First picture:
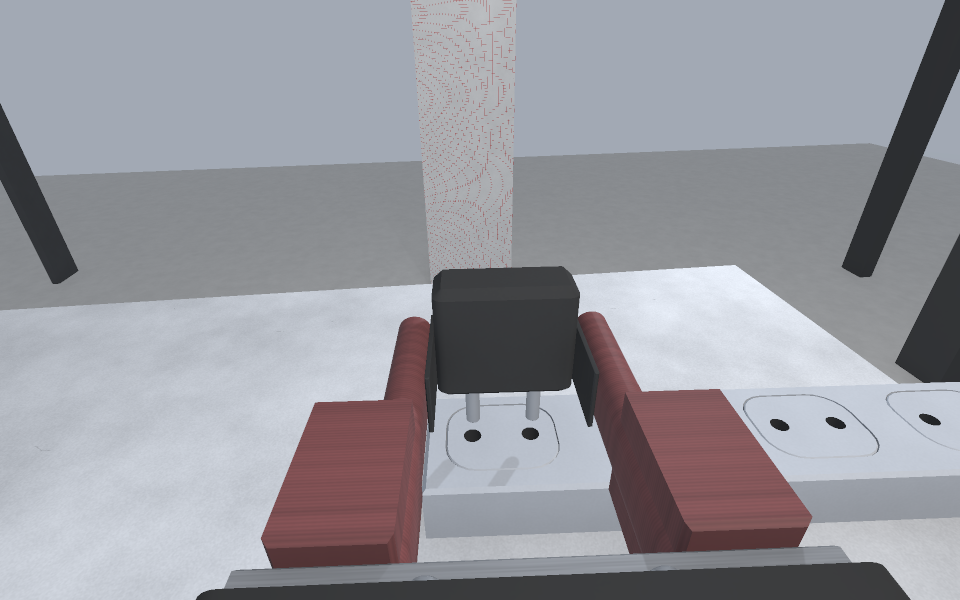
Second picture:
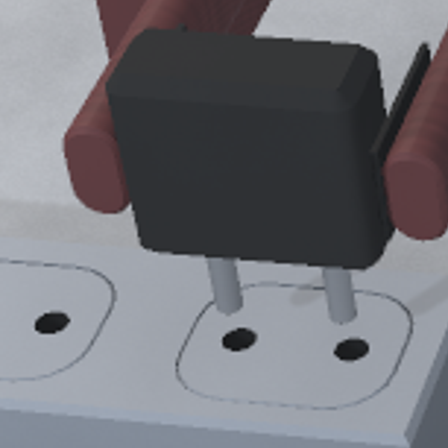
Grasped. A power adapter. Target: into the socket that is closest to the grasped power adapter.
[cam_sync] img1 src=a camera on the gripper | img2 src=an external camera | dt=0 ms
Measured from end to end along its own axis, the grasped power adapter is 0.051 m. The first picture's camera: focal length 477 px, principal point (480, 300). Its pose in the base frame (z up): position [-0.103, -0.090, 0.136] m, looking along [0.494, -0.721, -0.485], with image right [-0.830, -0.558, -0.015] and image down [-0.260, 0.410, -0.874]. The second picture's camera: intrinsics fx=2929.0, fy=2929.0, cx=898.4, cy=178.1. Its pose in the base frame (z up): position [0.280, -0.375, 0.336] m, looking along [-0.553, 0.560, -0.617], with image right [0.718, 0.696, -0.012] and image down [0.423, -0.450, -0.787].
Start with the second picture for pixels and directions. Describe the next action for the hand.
It's lined up and straight, so guide it straight in.
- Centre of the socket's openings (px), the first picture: (501, 434)
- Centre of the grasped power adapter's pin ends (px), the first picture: (502, 418)
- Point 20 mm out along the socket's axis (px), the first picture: (501, 386)
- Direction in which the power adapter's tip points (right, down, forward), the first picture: [0.01, 0.87, 0.49]
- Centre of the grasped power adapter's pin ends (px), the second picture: (286, 312)
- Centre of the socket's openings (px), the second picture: (295, 344)
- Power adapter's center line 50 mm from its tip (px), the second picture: (240, 61)
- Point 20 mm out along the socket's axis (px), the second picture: (277, 250)
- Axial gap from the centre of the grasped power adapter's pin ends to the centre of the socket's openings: 7.0 mm
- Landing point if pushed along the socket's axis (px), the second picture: (293, 345)
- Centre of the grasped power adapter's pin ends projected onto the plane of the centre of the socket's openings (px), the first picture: (502, 434)
